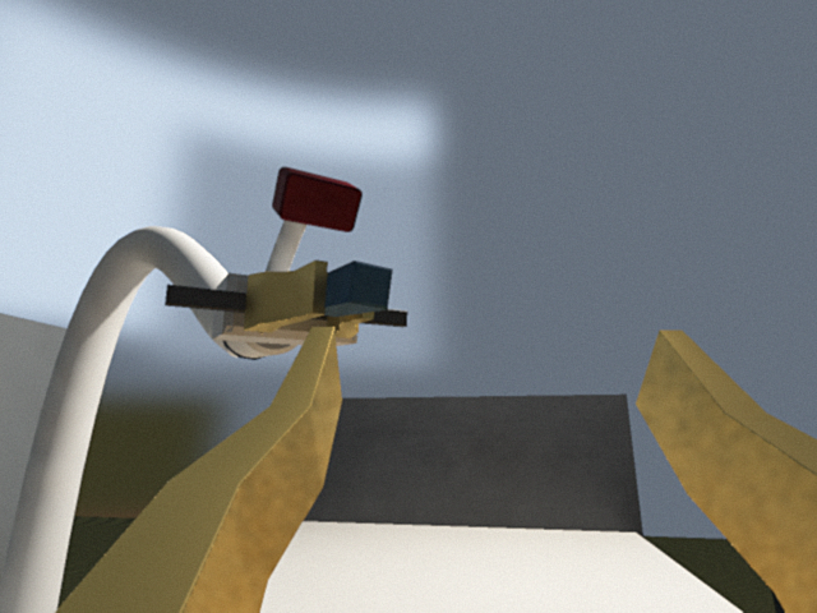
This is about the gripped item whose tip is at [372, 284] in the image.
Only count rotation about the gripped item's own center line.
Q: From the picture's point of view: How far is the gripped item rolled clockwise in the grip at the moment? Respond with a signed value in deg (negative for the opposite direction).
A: 4
